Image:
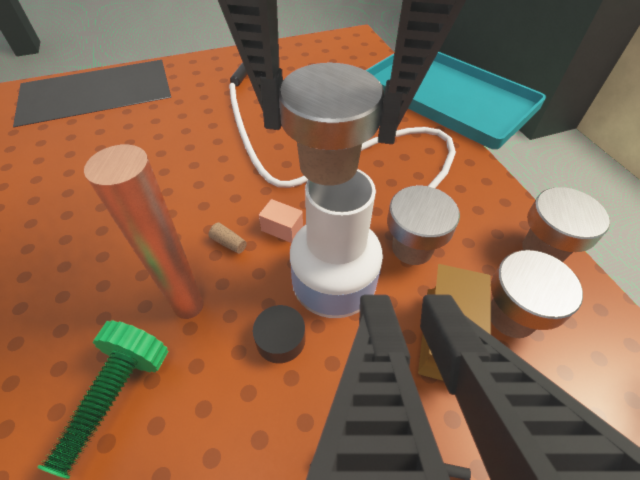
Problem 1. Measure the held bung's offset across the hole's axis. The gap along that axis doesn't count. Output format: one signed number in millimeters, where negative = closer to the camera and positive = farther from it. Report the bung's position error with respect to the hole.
6.8
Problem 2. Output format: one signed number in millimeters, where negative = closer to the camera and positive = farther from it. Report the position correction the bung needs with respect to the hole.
-6.8
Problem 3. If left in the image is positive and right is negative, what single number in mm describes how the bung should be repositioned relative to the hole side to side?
-6.6 mm
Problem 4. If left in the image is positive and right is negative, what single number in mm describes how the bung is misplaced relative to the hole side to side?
+6.6 mm
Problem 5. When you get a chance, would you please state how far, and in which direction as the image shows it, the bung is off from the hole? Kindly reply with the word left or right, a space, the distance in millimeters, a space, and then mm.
left 6.6 mm
